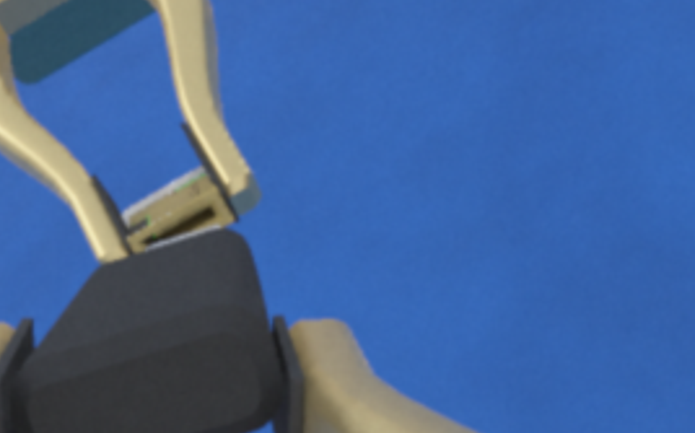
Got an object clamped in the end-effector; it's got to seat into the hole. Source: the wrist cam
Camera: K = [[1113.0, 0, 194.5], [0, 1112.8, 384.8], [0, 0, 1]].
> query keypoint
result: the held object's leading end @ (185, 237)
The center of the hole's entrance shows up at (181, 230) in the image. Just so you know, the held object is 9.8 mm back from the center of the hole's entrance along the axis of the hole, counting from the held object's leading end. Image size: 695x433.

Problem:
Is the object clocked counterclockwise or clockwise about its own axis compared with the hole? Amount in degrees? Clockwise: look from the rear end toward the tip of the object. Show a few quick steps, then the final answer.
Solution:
Across its tip, its midline runs from (152, 247) to (217, 226)
Matched to the hole, that would run from (155, 253) to (214, 220)
So it's rolled about 12° clockwise
Answer: 12° clockwise

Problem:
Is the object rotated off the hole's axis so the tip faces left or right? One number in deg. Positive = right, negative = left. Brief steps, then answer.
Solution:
Tip at (185, 237)
50 mm back along its center line: (174, 278)
If it were straight, that would be at (200, 284)
The difference has a component of 25.2 px left
At about 7.01 px/mm, that's 25.2 / 7.01 = 3.6 mm
Its rear end leans asin(3.6 / 50) = 4° that way, so its tip points right
Answer: +4

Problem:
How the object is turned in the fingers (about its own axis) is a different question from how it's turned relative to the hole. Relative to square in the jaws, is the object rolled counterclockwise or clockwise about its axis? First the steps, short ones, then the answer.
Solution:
Across its tip, its midline runs from (152, 247) to (217, 226)
Square in the fingers, that would run from (151, 237) to (219, 236)
So it's rolled about 17° counterclockwise
Answer: counterclockwise

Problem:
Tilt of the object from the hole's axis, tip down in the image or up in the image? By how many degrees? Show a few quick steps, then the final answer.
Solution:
Tip at (185, 237)
50 mm back along its center line: (174, 278)
If it were straight, that would be at (200, 284)
The difference has a component of 6.8 px up in the image
At about 6.93 px/mm, that's 6.8 / 6.93 = 1.0 mm
Its rear end leans asin(1.0 / 50) = 1° that way, so its tip points down in the image
Answer: 1° down

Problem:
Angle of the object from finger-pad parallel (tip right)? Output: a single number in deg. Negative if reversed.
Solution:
+1

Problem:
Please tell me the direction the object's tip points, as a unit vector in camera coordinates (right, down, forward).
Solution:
[0.02, -0.25, 0.97]

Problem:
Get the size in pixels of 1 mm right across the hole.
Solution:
5.1

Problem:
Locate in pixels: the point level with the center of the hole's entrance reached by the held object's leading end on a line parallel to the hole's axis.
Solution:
(183, 230)
